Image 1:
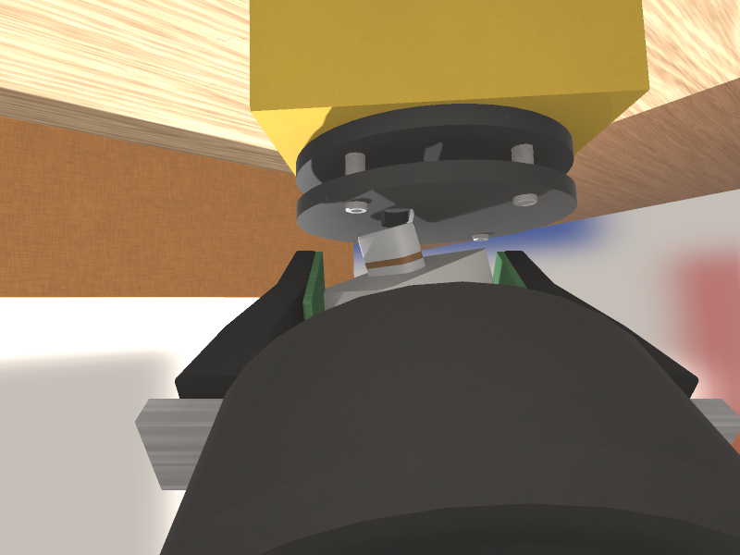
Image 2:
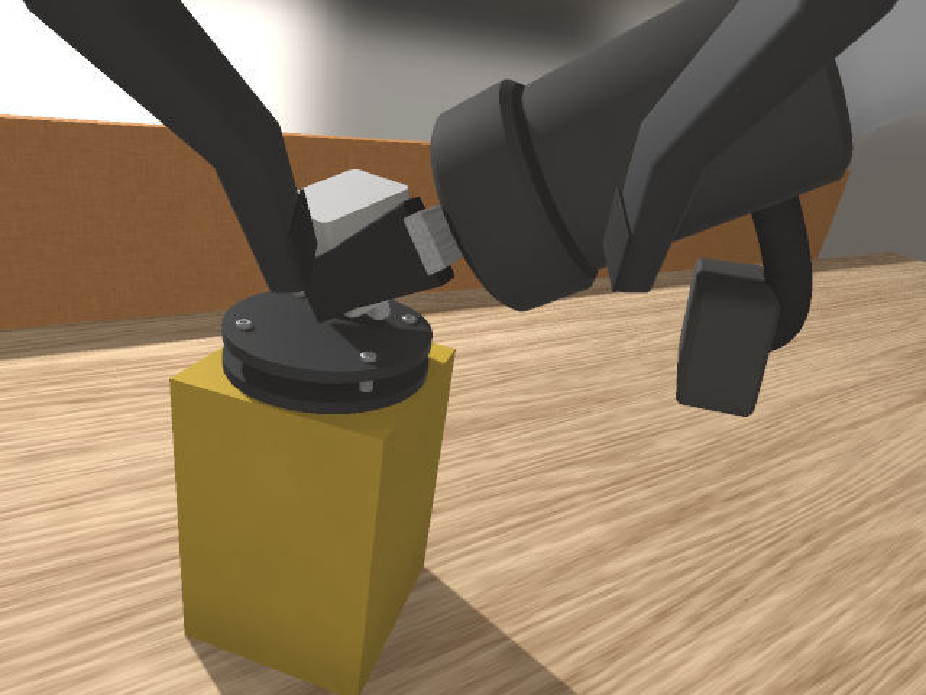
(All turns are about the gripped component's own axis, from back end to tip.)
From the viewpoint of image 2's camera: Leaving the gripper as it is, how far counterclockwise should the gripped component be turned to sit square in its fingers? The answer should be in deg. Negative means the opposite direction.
+33

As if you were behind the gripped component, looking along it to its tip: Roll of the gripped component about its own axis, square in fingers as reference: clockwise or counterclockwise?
Clockwise
